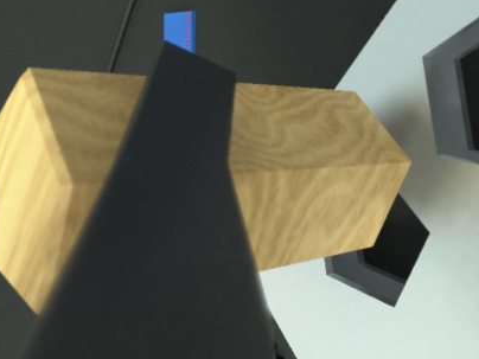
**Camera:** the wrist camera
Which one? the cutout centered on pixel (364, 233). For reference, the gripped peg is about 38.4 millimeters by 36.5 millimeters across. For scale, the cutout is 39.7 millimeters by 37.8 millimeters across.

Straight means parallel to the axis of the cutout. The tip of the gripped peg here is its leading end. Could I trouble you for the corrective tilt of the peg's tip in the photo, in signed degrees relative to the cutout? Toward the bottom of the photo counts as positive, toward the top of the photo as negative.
-3°
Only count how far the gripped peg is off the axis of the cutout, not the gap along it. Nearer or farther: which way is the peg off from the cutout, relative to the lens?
Nearer
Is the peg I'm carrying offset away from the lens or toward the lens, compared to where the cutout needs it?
It's offset toward the lens.
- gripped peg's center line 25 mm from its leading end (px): (275, 175)
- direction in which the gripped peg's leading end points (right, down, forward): [0.75, -0.01, 0.67]
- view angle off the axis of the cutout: 41°
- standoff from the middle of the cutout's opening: 11.3 mm
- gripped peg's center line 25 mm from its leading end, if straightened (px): (275, 180)
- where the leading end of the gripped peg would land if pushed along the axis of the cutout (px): (374, 165)
